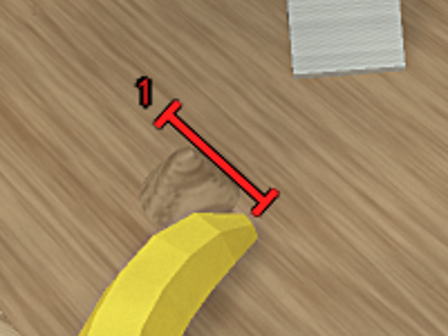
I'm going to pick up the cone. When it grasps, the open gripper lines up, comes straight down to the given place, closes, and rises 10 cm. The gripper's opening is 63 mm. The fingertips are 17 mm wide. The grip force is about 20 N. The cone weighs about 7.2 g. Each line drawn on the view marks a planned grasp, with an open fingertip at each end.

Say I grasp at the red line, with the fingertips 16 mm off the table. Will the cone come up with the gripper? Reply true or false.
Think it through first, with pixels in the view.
Open fingertips: [167, 114] and [265, 202]
Way in: clear.
The fingers overlap it by 7 mm from their tips.
They meet a corner or a slope.
That's too steep for friction to hold.
Answer: false
